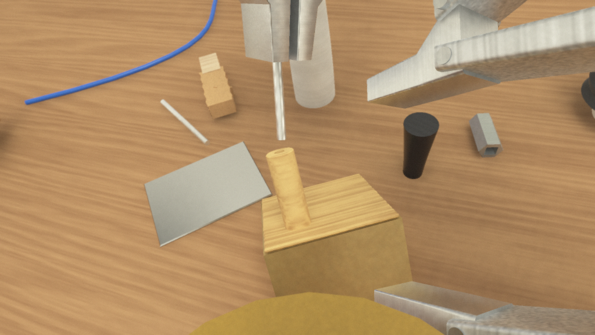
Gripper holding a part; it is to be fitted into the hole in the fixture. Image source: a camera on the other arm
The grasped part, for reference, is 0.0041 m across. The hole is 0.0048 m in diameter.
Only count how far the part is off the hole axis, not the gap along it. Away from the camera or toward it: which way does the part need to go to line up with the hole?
away
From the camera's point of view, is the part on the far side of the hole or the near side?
The near side
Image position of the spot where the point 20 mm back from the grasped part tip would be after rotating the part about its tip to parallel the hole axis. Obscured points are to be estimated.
(270, 94)
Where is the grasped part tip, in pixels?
(281, 139)
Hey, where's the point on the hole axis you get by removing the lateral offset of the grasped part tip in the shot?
(276, 139)
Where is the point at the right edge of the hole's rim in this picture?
(284, 150)
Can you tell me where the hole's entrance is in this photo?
(279, 151)
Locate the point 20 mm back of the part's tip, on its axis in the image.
(278, 93)
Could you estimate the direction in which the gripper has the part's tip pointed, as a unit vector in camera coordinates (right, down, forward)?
[0.05, 0.96, 0.29]
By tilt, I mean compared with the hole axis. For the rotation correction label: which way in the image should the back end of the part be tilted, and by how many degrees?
Left, 11°
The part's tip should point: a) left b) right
b
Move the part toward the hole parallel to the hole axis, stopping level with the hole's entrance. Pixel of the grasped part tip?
(285, 152)
